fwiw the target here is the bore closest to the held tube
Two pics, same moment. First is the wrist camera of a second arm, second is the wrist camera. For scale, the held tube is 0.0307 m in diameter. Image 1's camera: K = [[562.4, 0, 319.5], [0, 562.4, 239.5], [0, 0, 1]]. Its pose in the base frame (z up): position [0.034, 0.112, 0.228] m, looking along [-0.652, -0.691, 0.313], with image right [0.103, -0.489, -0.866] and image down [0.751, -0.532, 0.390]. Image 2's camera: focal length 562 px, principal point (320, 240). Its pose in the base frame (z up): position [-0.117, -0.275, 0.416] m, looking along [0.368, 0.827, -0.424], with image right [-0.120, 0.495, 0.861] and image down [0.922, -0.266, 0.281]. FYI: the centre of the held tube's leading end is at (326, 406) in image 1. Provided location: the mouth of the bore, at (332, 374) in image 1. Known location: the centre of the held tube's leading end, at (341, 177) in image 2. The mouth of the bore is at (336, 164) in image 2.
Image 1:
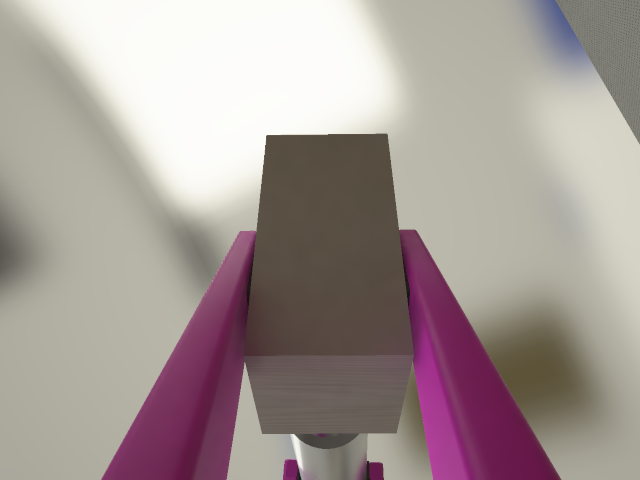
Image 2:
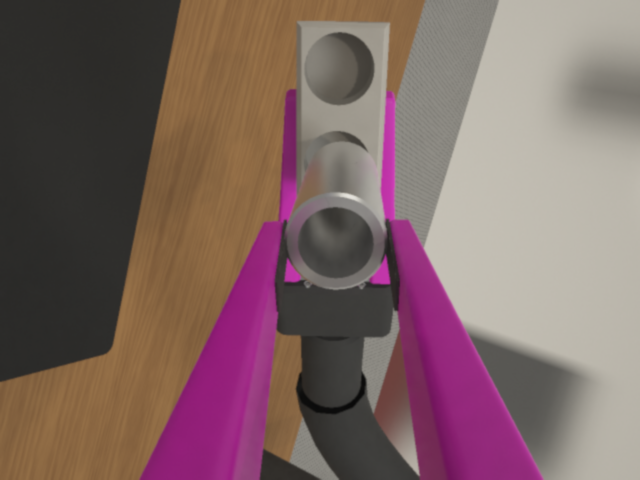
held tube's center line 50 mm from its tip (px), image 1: (331, 453)
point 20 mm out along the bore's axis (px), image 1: (332, 401)
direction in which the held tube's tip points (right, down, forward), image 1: [-0.05, -0.64, -0.77]
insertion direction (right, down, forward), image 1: [-0.02, -0.65, -0.76]
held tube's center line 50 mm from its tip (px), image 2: (338, 212)
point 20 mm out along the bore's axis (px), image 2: (337, 175)
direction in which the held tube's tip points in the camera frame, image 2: [0.06, -0.35, 0.94]
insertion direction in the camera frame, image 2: [0.02, -0.37, 0.93]
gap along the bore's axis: 26.3 mm
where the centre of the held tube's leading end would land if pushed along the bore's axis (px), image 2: (341, 162)
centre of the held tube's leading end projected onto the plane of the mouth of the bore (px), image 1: (326, 372)
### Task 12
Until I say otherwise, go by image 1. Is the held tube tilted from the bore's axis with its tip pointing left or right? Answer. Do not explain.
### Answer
left
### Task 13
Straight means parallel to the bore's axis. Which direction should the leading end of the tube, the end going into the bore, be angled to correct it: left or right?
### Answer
right
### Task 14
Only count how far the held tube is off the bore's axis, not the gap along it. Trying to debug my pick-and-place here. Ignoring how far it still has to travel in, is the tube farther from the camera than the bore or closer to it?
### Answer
Farther
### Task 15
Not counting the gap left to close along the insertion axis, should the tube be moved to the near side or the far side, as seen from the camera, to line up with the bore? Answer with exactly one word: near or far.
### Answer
near
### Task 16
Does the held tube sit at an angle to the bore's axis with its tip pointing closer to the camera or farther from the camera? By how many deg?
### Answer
closer, 1°
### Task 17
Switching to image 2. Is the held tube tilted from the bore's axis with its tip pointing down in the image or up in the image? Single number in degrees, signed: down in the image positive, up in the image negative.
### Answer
1
